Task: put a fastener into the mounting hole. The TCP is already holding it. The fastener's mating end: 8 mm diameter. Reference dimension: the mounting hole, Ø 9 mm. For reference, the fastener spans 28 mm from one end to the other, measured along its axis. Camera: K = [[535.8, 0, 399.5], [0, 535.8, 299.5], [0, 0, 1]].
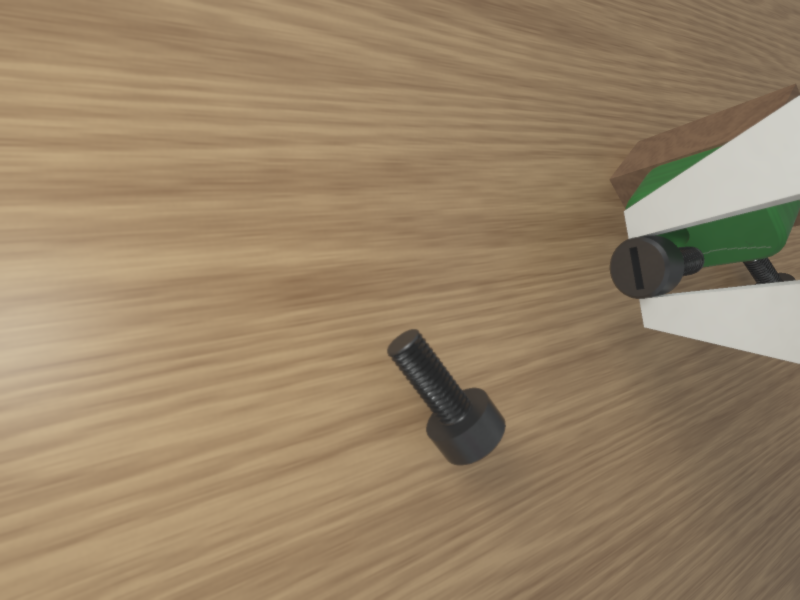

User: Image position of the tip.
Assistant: x=689, y=260
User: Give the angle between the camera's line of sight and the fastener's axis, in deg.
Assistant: 24°
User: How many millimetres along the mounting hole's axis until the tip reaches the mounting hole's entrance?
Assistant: 2.1 mm
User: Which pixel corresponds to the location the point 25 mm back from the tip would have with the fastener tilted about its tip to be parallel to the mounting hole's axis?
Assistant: x=657, y=320
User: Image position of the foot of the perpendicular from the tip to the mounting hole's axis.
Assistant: x=669, y=238
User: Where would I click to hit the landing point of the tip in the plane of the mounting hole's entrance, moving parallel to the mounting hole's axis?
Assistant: x=692, y=255
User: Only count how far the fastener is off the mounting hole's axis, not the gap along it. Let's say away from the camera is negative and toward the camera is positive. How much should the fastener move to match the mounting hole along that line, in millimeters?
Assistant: +4.1 mm
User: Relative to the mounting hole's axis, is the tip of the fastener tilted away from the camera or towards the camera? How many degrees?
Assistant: Away, 26°
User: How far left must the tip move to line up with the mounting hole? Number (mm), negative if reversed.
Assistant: 7.3
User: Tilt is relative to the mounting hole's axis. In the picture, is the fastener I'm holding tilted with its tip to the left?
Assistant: No
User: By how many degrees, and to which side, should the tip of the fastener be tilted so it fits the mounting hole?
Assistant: 21° to the left
